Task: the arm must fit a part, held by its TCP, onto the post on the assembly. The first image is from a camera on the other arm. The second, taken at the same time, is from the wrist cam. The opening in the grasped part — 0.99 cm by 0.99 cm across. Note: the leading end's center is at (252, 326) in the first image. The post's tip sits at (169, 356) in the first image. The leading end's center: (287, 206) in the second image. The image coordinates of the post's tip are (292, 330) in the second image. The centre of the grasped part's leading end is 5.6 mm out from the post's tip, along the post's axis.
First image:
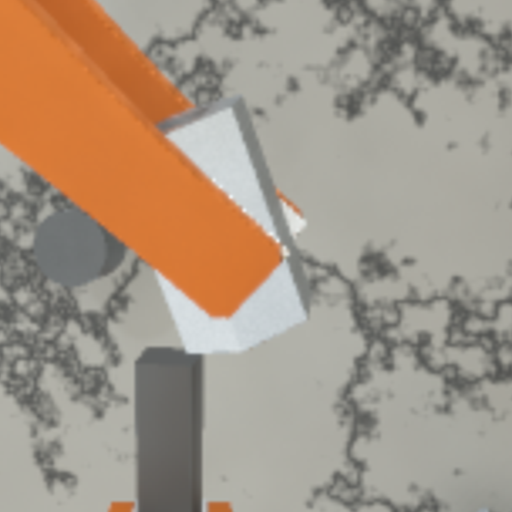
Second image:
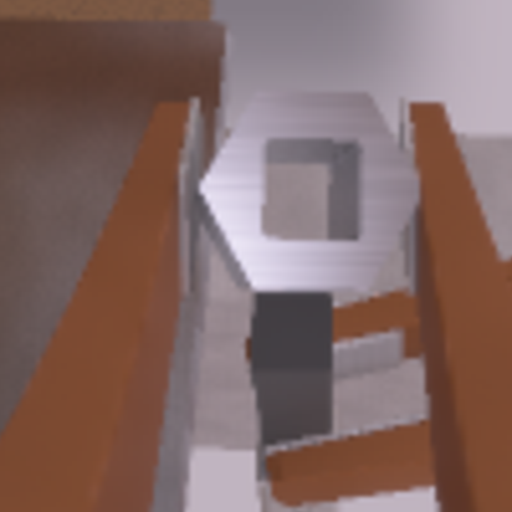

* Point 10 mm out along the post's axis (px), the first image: (169, 295)
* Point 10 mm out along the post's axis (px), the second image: (290, 301)
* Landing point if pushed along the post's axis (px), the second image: (288, 224)
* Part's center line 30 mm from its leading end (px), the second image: (309, 191)
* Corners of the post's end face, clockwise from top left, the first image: (147, 346), (203, 349), (192, 366), (133, 363)

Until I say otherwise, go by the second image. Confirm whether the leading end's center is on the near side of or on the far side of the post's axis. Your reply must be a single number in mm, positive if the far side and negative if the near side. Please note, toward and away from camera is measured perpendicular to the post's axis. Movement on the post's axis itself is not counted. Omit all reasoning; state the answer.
13.2

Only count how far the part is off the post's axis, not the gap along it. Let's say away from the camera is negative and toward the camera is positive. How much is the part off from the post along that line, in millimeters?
-13.2 mm

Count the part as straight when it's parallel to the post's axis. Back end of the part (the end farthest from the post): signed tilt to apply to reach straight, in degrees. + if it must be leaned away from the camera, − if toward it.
20°

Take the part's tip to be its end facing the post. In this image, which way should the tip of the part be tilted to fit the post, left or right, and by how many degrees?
Right, 4 degrees
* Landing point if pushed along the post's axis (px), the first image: (251, 359)

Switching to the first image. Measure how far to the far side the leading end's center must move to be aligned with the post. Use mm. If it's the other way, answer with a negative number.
1.8

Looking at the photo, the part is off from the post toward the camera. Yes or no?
Yes

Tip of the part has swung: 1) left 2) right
2

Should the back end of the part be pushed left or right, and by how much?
Right, 20°
